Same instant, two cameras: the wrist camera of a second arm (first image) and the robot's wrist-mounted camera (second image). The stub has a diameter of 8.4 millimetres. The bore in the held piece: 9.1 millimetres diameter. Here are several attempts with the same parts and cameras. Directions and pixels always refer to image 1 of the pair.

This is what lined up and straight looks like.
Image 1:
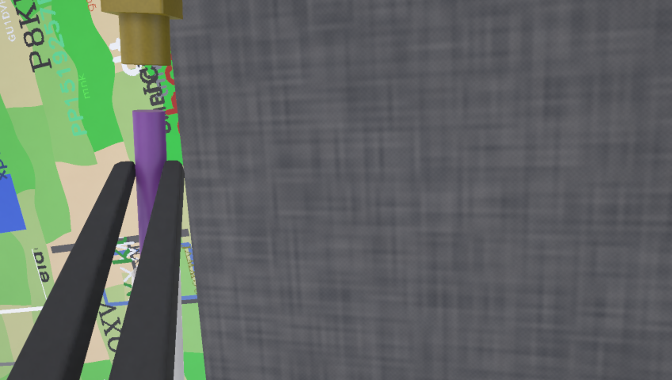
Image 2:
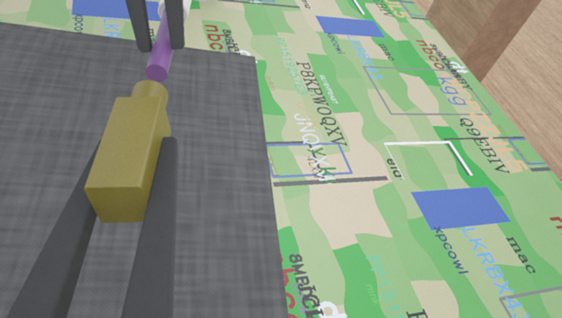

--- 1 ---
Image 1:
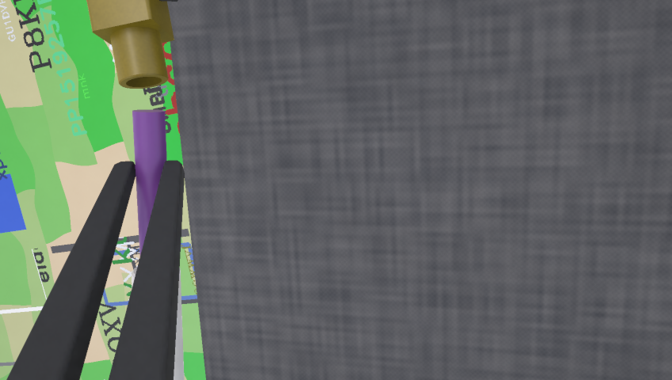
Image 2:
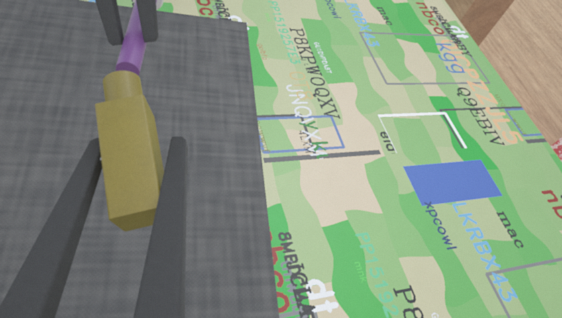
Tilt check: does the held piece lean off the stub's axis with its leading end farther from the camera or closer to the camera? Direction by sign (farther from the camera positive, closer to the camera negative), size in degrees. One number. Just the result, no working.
-19
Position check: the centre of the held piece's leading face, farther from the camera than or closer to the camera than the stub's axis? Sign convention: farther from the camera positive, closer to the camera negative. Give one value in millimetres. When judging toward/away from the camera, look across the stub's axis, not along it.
-2.2

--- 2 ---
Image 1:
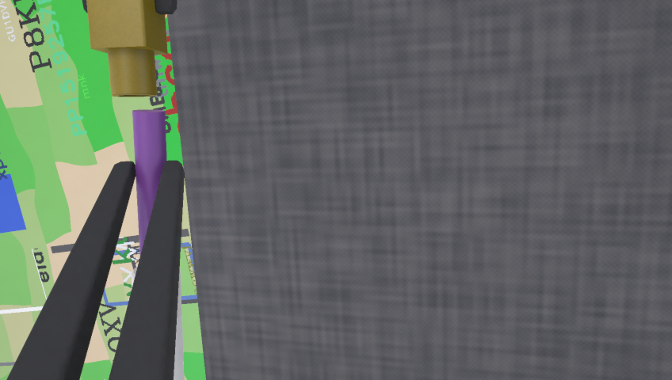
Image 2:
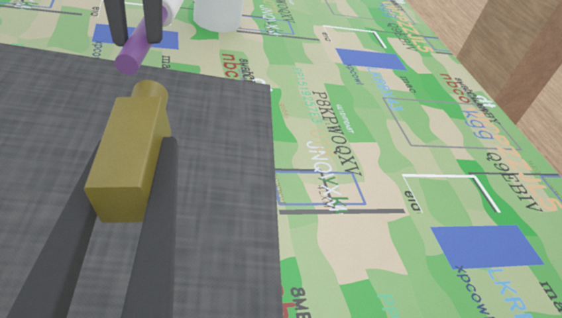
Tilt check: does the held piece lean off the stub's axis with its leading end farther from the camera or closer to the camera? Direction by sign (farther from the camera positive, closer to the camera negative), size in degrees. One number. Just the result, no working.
-7
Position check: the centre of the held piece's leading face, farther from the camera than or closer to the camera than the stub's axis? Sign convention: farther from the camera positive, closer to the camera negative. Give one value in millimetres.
12.0

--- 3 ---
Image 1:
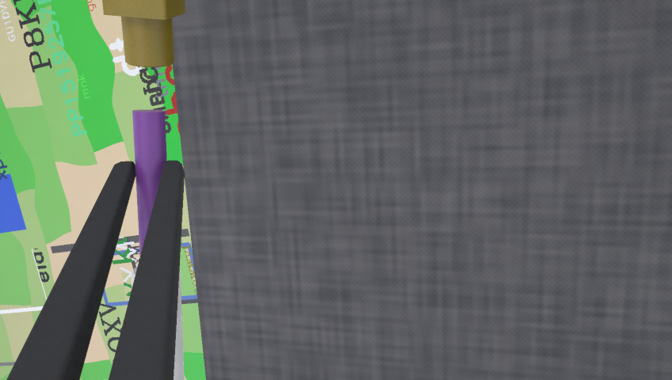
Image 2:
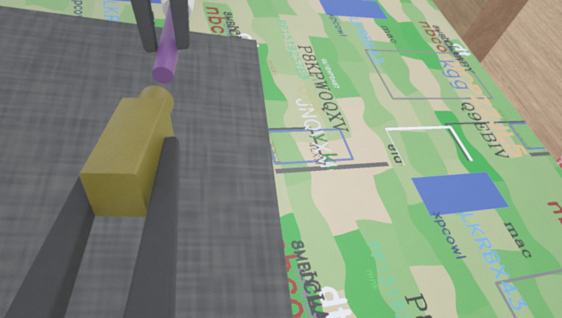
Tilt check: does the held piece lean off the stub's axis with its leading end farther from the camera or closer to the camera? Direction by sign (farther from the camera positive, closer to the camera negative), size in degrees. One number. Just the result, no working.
11
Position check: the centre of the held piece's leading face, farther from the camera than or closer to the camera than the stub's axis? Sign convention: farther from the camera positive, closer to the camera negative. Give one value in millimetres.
0.9
